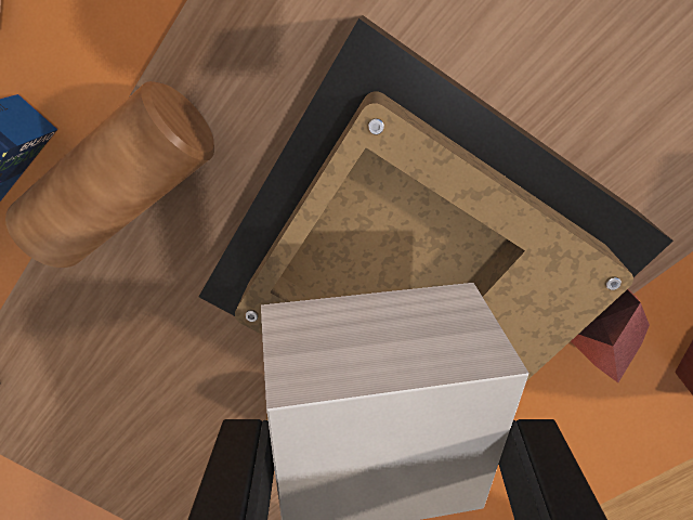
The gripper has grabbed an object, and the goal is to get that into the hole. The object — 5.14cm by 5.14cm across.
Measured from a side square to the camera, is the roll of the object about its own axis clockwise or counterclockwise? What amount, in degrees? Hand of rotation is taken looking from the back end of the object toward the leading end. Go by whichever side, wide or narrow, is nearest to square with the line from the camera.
Clockwise, 12°
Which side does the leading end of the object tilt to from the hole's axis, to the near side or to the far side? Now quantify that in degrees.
Near side, 9°
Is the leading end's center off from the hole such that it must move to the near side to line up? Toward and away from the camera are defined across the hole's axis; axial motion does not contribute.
Yes
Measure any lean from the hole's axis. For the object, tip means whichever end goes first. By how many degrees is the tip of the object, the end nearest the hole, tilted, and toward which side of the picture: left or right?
14° to the left
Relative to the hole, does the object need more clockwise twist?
Yes.
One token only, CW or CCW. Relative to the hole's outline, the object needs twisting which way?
CW
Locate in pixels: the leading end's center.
[366, 366]
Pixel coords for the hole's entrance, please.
[392, 272]
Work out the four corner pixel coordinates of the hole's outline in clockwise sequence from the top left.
[365, 147], [525, 250], [413, 372], [269, 292]
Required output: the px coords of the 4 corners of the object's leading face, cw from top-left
[260, 304], [472, 281], [446, 413], [276, 438]
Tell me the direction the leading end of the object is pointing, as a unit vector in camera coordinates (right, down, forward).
[-0.17, -0.58, 0.80]
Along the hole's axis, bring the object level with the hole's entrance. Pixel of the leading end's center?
[369, 298]
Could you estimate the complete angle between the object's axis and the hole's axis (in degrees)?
16°
